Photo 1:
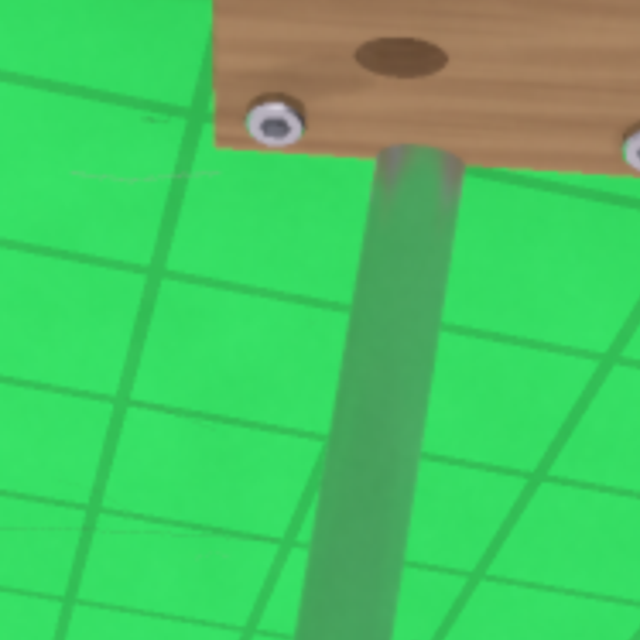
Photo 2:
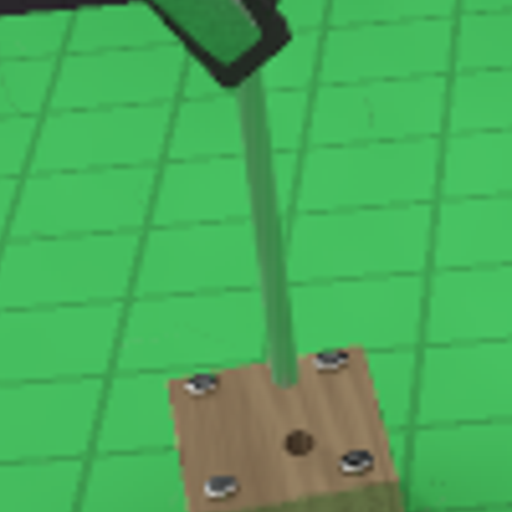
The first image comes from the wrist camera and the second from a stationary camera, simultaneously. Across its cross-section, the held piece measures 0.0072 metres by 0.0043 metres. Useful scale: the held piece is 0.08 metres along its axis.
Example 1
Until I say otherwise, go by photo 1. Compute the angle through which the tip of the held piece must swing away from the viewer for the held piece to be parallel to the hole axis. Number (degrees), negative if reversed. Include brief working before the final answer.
If it were straight, the held piece would be seen about 50° from end-on
It's seen about 53° from end-on
Its back end leans 53 - 50 = 3° away from the viewer, so its tip points toward the viewer
Final answer: +3
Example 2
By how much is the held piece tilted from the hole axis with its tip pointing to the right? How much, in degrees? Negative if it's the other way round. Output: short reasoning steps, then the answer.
Tip at [421, 162]
30 mm back along its center line: [367, 488]
If it were straight, that would be at [399, 483]
The difference has a component of 31.5 px to the left
At about 13.33 px/mm, that's 31.5 / 13.33 = 2.4 mm
Its back end leans asin(2.4 / 30) = 5° that way, so its tip points to the right
Final answer: +5
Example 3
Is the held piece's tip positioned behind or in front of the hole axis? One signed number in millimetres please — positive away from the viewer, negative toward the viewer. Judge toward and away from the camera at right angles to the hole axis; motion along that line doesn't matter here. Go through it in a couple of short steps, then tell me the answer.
Photo 1: tip at [421, 162], hole at [401, 57]
Photo 2: tip at [285, 374], hole at [299, 443]
Let g be the gap along the axis, d the offset away from photo 1's camera, and s the offset to the right in photo 1
s ≈ 2.2 mm
In photo 1 it looks 7.8 mm out along the axis: 0.74 g + 0.67 d - 0.01 s = 7.8
In photo 2 it looks -0.3 mm across the axis (right is positive): 1.0 d - 0.05 s = -0.3
Solving: g = 10.7 mm, d = -0.2 mm
Final answer: -0.2
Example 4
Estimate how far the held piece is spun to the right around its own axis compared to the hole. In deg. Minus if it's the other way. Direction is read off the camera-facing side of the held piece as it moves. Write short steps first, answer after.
Across its tip, its midline runs from [377, 156] to [465, 168]
Matched to the hole, that would run from [377, 156] to [465, 168]
So it's rolled about 0°
Final answer: 0
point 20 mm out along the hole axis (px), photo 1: [386, 256]
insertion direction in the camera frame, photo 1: [0.09, -0.92, 0.39]
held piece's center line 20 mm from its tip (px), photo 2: [271, 261]
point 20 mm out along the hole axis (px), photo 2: [279, 327]
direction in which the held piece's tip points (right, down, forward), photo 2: [0.08, 0.81, 0.59]
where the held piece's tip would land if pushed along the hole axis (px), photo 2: [296, 436]
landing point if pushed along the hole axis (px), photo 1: [428, 57]
